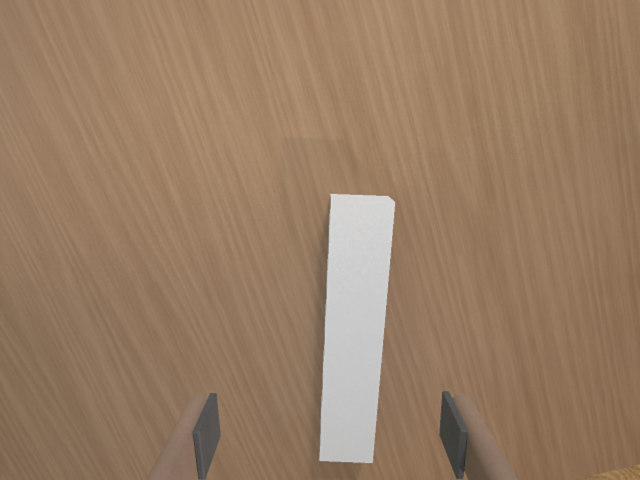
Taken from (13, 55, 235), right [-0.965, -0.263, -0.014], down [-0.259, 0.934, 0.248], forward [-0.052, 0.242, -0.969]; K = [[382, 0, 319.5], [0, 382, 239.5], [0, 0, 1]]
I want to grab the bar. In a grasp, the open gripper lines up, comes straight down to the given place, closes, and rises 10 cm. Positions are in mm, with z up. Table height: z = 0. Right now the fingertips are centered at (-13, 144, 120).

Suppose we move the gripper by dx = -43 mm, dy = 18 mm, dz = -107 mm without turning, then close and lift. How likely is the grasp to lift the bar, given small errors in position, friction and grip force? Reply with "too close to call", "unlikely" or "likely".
too close to call

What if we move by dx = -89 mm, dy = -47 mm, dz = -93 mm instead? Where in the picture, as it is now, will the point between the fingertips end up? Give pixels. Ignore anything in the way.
(499, 269)

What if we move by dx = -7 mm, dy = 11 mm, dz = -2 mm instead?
(339, 441)
